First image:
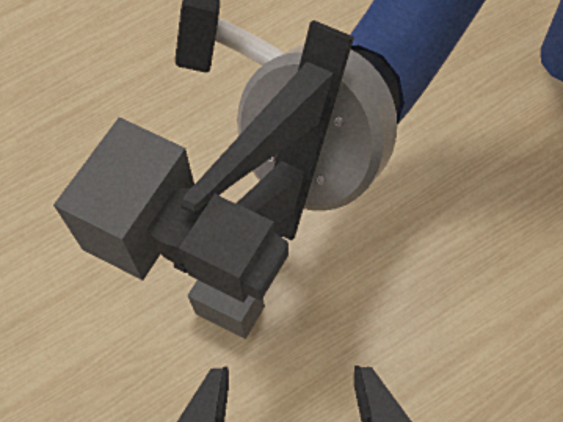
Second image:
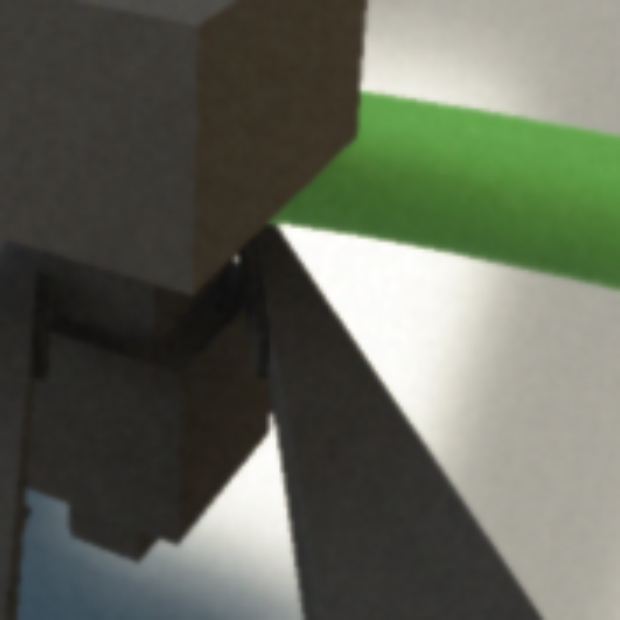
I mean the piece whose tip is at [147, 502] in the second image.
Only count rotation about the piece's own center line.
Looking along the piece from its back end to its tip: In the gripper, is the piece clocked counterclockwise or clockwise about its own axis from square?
Clockwise

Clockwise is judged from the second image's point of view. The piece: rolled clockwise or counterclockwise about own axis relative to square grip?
Clockwise
